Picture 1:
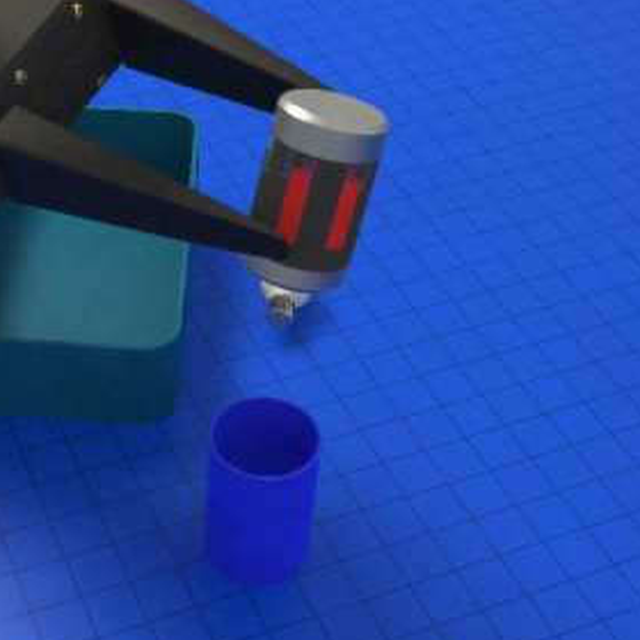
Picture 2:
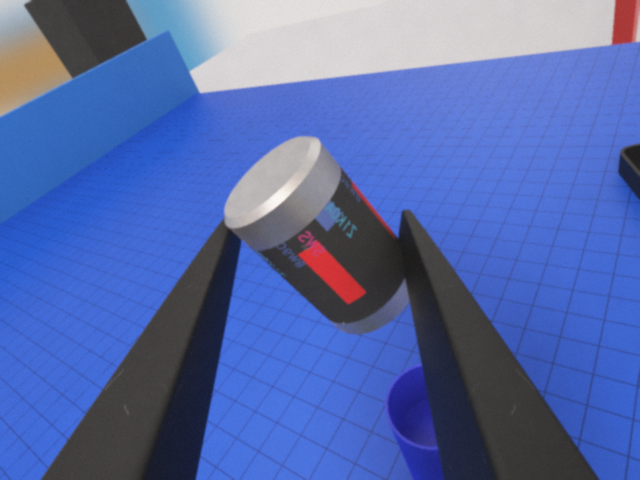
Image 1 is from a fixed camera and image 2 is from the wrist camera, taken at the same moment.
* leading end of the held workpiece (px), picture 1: (291, 271)
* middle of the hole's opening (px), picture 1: (265, 436)
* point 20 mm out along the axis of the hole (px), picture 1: (268, 398)
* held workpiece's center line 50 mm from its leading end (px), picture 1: (329, 129)
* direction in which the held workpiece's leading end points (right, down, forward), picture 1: [-0.20, 0.86, 0.47]
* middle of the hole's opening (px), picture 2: (431, 402)
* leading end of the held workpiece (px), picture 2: (375, 292)
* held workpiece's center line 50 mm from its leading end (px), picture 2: (283, 194)
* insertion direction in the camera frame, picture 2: [0.31, 0.75, 0.58]
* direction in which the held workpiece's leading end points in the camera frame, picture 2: [0.60, 0.64, 0.48]
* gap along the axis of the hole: 74.7 mm
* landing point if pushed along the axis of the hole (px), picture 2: (414, 405)
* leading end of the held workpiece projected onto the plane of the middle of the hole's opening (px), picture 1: (276, 425)
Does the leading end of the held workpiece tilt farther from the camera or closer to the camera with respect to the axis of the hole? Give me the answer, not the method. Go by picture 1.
closer
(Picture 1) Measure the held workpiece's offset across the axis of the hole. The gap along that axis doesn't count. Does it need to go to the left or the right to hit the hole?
left
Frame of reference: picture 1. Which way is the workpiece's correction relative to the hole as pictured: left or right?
Left
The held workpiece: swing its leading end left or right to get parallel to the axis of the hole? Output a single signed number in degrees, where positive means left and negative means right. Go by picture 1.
-9.0
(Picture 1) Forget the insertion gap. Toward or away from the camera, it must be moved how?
Toward the camera
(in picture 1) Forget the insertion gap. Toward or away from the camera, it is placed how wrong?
Too far away from the camera
